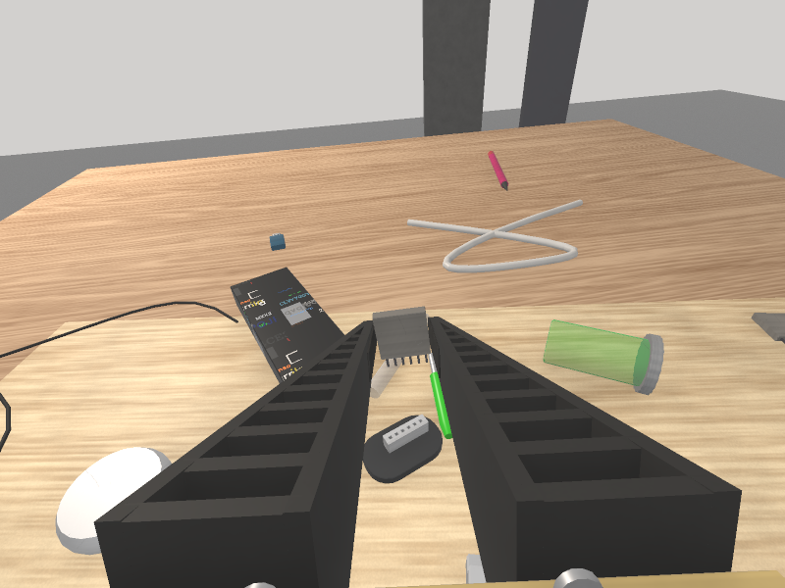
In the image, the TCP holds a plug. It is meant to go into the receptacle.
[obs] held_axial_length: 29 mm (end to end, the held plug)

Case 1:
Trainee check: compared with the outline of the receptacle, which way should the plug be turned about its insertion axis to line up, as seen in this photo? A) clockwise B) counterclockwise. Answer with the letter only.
B
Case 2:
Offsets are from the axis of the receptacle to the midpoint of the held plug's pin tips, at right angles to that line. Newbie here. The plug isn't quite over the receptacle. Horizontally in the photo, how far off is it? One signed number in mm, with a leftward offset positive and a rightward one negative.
-2.6 mm
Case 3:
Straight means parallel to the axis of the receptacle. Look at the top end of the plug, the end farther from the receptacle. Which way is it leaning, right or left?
Left
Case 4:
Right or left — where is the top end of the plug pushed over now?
It is pushed over to the left.
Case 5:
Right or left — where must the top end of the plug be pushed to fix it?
It must be pushed to the right.
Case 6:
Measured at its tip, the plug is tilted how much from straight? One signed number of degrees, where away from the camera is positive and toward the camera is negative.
-2.8°
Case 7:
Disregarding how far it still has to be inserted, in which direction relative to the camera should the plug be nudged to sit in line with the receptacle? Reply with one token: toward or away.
toward
